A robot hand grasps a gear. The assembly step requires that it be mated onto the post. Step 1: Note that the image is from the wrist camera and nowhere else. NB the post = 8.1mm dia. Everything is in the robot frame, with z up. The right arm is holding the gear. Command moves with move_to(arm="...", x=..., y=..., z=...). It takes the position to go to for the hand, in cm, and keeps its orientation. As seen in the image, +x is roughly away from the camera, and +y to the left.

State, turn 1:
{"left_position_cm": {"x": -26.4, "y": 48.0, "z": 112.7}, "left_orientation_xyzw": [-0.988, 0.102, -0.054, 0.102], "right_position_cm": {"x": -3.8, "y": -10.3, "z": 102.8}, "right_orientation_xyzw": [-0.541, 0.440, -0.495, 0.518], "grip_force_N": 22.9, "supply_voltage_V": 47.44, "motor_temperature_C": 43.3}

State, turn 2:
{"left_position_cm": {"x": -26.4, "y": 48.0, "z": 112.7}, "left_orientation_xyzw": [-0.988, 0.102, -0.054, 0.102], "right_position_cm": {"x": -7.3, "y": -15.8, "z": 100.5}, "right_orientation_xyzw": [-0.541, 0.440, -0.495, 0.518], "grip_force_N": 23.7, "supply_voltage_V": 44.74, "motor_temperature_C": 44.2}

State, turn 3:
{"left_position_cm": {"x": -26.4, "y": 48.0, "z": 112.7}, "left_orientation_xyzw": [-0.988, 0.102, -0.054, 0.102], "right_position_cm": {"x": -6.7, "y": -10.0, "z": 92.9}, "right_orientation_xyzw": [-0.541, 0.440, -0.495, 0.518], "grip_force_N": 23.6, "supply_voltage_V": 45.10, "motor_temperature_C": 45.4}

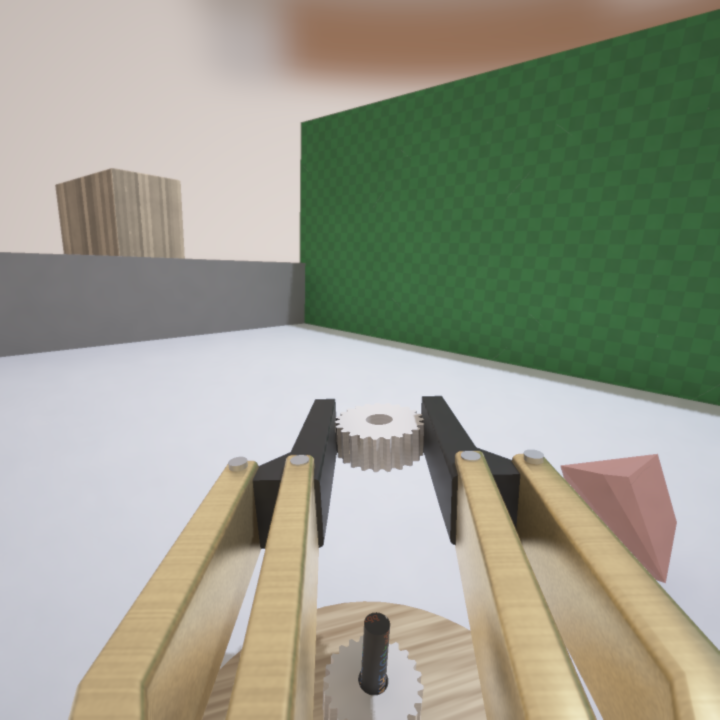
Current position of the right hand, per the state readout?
{"x": -6.7, "y": -10.0, "z": 92.9}

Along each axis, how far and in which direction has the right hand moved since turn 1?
{"x": -2.9, "y": 0.3, "z": -9.9}

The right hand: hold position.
move_to(arm="right", x=-6.7, y=-10.0, z=92.9)
